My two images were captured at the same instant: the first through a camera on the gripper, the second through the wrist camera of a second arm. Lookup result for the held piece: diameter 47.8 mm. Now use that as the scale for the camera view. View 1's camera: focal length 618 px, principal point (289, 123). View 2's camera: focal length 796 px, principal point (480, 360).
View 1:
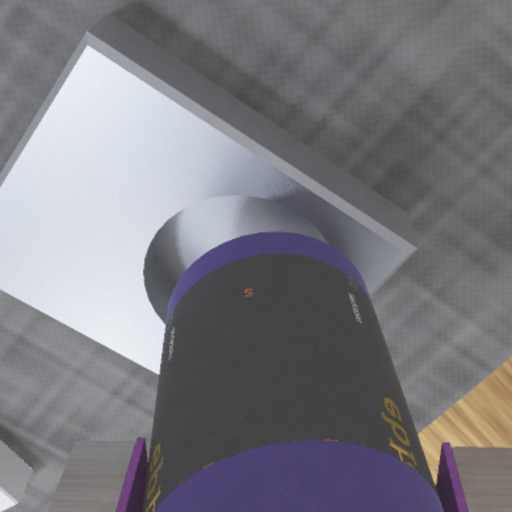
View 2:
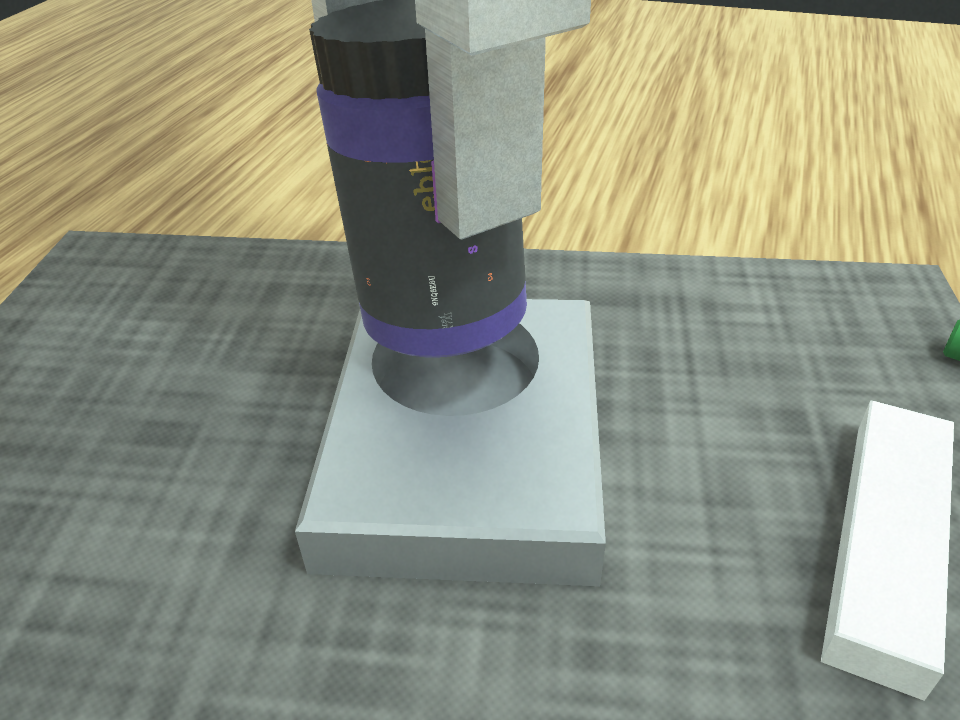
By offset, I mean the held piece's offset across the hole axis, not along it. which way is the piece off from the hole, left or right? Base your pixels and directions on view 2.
left
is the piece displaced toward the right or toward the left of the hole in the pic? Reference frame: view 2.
toward the left
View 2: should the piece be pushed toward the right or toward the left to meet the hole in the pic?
toward the right
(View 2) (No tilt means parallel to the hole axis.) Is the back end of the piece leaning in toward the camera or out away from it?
away
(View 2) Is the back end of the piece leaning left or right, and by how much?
Left, 3°
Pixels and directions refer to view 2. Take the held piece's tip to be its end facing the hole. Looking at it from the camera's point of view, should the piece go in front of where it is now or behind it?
front
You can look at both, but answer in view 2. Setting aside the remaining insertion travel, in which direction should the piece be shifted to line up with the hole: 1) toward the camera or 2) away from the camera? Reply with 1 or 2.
1
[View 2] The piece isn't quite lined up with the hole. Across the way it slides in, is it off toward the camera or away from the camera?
away
